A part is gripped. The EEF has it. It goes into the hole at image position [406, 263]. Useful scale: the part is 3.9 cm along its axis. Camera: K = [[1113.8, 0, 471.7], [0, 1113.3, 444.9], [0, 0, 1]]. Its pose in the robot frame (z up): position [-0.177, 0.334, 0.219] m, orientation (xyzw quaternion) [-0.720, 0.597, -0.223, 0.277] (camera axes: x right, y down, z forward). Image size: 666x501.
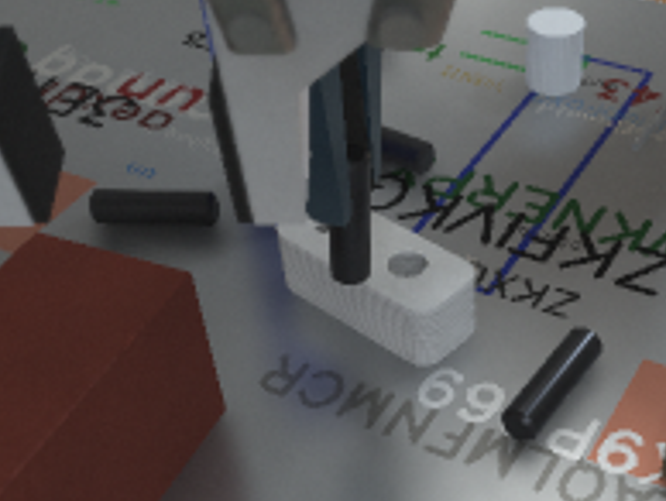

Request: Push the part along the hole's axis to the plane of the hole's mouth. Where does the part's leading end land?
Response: (351, 282)
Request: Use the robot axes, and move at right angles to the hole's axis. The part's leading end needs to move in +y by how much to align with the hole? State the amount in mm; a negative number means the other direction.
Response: -13
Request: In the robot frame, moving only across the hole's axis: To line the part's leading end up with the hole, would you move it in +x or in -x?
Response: +x
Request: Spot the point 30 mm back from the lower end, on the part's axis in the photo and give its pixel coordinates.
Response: (349, 184)
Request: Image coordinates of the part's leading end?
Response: (350, 275)
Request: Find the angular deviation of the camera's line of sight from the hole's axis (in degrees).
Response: 51°
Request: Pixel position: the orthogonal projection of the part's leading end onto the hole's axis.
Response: (406, 256)
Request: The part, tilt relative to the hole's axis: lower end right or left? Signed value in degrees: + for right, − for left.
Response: -4
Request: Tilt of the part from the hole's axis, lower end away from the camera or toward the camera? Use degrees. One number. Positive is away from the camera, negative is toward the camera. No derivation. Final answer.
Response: 2
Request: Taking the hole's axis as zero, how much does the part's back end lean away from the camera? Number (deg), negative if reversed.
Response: -2
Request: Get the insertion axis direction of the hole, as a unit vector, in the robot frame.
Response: [0.00, 0.00, -1.00]
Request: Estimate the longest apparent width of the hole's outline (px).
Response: 40 px
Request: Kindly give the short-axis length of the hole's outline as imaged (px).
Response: 25 px
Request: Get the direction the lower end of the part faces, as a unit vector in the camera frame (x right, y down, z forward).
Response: [-0.07, 0.65, 0.76]
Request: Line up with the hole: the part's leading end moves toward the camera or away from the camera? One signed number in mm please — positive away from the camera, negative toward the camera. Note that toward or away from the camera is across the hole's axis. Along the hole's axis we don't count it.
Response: 6
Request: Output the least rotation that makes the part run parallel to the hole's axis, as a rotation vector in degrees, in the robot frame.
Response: [-5, 0, 0]
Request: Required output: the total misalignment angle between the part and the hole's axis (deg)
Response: 5°
